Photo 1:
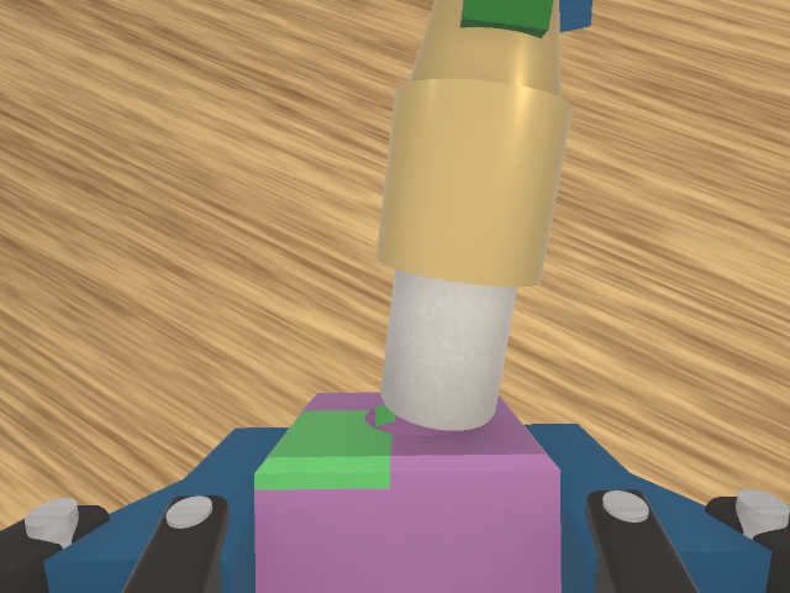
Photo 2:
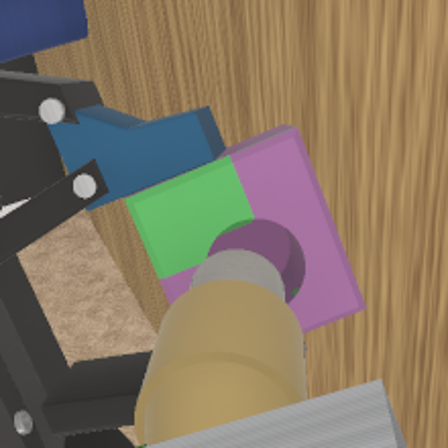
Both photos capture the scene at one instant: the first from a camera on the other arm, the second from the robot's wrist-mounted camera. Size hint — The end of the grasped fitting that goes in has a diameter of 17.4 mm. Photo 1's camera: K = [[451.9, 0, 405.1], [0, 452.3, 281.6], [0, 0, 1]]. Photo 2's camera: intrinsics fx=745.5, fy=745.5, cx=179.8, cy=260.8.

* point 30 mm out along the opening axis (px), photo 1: [421, 229]
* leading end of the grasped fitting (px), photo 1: [437, 401]
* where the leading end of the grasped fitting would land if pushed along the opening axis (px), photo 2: [235, 286]
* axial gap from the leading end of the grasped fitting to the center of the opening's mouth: 3.5 mm
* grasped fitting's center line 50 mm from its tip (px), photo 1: [490, 46]
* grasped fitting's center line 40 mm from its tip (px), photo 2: [222, 415]
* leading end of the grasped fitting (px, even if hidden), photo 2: [237, 291]
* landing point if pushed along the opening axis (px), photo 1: [437, 425]
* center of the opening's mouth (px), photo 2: [255, 268]
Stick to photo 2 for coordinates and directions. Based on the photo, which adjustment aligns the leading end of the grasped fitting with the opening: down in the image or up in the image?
up
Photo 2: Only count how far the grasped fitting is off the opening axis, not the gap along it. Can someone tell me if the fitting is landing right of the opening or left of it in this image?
It's landing left of it.
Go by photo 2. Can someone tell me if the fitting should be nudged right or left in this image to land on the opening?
It should be nudged right.
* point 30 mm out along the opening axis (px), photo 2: [274, 309]
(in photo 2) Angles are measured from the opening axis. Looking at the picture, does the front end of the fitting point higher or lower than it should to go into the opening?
higher
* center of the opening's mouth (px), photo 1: [423, 415]
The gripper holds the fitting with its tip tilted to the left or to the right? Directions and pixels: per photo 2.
The tip is tilted to the right.
